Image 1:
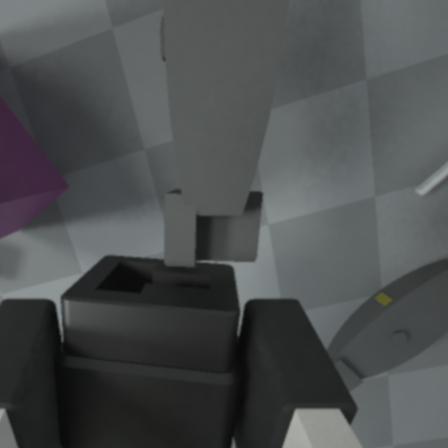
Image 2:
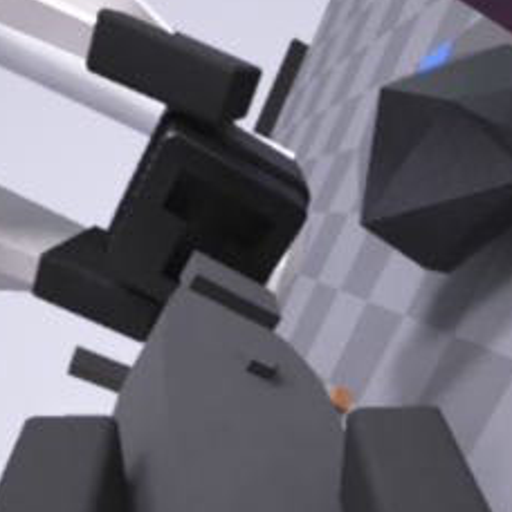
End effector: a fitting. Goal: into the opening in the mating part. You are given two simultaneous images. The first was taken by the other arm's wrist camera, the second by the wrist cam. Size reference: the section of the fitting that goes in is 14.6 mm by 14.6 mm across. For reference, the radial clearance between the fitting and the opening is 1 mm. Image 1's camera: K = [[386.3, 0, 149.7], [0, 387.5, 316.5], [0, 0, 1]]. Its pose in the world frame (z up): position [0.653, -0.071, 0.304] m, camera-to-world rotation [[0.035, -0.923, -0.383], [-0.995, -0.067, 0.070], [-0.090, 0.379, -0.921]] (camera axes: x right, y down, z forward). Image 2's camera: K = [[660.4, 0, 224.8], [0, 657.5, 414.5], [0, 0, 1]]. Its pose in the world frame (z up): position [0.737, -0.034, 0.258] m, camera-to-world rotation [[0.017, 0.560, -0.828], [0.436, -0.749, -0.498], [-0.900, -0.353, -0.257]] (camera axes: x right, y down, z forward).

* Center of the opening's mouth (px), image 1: (158, 277)
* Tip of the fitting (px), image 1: (211, 258)
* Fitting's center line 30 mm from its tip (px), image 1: (222, 52)
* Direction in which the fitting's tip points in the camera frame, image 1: [0.00, 0.94, 0.35]
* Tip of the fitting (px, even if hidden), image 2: (212, 307)
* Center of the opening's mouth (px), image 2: (203, 242)
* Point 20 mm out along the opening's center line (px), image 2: (200, 293)
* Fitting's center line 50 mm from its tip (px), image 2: (234, 505)
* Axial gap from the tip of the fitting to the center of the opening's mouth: 2.3 mm
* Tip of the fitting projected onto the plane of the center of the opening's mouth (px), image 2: (212, 301)
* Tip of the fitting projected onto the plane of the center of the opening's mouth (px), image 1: (210, 271)
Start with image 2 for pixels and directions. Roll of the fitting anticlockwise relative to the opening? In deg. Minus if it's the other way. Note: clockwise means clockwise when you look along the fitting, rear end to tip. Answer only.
-0.3
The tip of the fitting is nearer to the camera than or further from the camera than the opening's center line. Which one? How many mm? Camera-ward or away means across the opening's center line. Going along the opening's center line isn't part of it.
Further, 10.1 mm
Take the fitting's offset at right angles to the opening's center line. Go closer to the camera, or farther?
Closer.
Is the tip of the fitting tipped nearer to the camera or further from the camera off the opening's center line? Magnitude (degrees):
Further, 1.4 degrees
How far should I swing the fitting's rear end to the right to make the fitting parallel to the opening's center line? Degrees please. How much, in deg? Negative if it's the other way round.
-2.9
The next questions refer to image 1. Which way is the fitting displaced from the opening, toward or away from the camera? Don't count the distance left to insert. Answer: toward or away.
away
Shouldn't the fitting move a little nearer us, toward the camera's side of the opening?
Yes
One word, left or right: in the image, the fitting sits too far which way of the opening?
right
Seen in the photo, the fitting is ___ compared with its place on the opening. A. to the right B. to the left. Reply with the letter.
A
